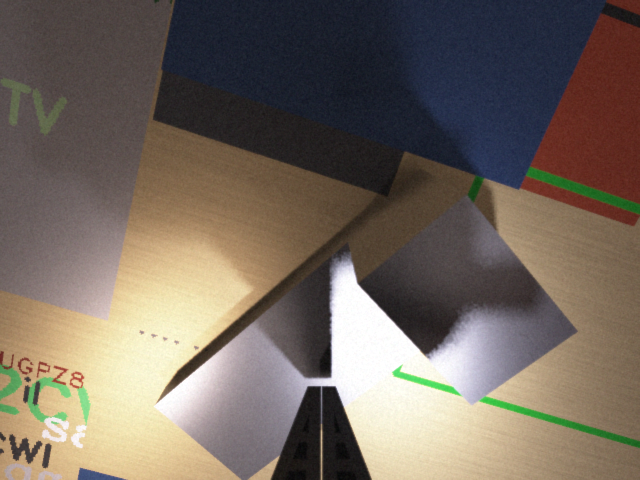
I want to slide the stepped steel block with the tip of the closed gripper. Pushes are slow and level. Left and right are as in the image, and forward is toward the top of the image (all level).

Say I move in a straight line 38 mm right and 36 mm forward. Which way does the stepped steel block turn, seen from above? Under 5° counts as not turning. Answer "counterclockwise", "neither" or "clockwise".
counterclockwise

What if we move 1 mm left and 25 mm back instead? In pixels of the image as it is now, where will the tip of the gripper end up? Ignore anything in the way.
(319, 459)

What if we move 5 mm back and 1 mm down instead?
(321, 406)
